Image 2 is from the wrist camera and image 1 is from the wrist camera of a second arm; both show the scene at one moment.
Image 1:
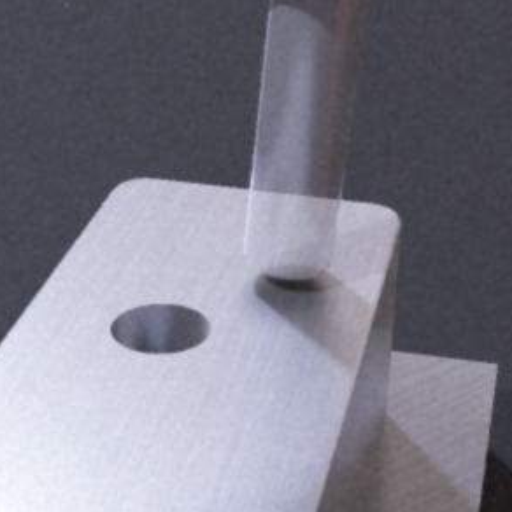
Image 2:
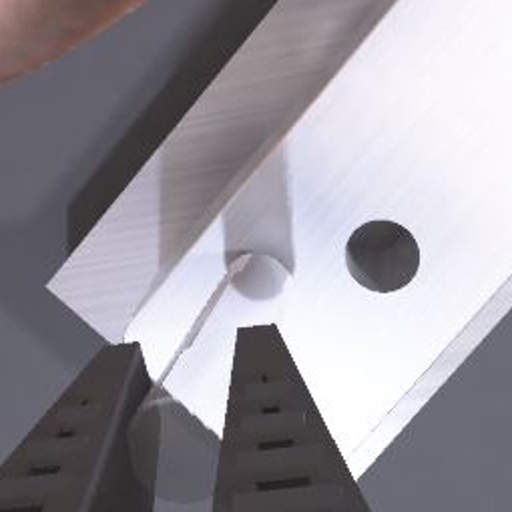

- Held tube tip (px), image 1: (287, 261)
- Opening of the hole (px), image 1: (160, 328)
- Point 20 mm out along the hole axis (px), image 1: (158, 170)
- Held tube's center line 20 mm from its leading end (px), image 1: (305, 109)
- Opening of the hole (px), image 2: (382, 256)
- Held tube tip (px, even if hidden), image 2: (259, 286)
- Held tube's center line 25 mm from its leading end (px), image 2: (228, 348)
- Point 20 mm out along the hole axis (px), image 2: (392, 299)
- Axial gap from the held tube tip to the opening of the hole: 2.2 mm
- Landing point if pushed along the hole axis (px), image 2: (260, 281)
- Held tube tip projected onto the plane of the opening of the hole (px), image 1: (286, 277)

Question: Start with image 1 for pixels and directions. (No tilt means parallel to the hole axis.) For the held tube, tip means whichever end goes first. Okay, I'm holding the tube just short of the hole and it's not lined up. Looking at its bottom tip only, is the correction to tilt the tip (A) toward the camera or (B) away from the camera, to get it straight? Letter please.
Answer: B

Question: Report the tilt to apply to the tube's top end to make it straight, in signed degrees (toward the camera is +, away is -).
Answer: +3°

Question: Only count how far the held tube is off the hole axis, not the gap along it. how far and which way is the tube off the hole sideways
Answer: 15.0 mm right

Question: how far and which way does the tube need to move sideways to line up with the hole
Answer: 15.0 mm left

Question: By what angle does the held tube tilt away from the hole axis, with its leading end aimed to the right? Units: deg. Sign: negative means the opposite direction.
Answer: -5

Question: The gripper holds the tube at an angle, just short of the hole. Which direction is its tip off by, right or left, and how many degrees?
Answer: Left, 5 degrees

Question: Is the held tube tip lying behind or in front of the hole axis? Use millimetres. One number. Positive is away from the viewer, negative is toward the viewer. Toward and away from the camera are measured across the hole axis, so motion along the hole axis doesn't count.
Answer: 12.7

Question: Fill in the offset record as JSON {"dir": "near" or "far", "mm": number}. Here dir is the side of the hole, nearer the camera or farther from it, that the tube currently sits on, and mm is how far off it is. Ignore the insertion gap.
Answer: {"dir": "far", "mm": 12.7}

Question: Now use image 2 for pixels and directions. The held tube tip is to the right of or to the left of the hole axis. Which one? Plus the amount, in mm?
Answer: 19.0 mm left

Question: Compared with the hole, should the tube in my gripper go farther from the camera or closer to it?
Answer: It should go closer to the camera.

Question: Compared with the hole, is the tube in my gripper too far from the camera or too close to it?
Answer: It's too far from the camera.
